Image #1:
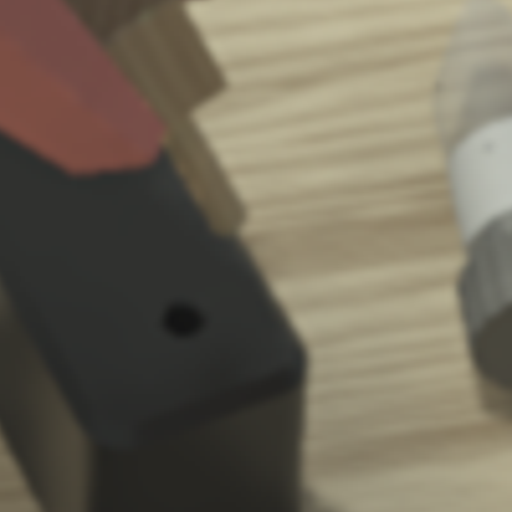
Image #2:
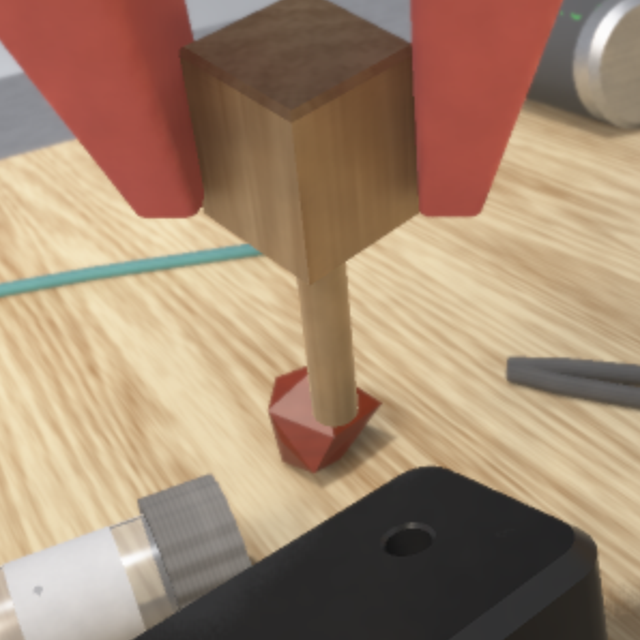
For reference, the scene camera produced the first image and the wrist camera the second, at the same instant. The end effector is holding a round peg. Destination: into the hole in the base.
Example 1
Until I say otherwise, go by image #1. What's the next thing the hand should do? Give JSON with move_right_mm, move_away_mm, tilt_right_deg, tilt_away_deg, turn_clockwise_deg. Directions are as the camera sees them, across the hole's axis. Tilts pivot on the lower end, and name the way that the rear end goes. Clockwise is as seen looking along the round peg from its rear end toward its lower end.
{"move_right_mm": -4.6, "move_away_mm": -3.4, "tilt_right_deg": 20, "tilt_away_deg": 2, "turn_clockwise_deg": 0}
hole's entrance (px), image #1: (183, 318)
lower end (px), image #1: (229, 218)
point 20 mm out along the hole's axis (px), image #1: (184, 195)
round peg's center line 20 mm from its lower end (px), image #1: (162, 101)
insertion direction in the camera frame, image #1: [0.04, 0.62, 0.78]
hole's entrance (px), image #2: (407, 539)
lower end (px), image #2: (335, 409)
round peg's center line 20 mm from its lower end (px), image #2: (317, 238)
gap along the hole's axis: 12.5 mm
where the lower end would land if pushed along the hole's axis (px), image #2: (360, 523)
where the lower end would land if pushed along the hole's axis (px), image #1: (228, 293)
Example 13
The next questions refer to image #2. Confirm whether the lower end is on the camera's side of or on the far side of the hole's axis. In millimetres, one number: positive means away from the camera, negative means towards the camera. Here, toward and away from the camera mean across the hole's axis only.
4.1
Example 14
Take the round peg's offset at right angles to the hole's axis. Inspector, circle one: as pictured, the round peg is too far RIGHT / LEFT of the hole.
Left
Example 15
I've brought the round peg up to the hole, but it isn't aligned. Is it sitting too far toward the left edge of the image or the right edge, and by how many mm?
The left edge, 3.9 mm
